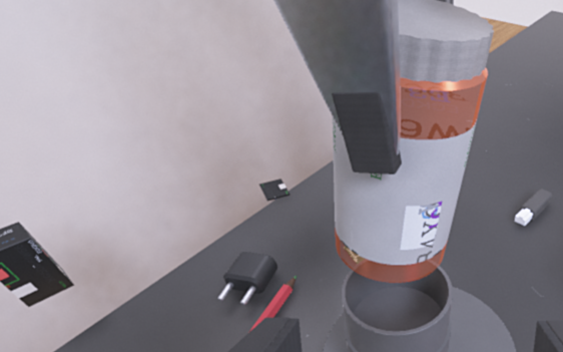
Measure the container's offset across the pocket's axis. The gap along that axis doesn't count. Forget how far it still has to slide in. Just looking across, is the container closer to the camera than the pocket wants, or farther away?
farther away

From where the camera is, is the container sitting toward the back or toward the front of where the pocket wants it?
back

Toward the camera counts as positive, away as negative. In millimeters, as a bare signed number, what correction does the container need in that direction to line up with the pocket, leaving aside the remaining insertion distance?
5.2

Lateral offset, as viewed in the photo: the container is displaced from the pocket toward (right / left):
Left

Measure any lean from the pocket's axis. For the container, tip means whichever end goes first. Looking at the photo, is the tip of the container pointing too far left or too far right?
It's pointing too far left.

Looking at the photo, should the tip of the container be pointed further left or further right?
It should be pointed further right.

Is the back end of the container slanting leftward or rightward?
It slants rightward.
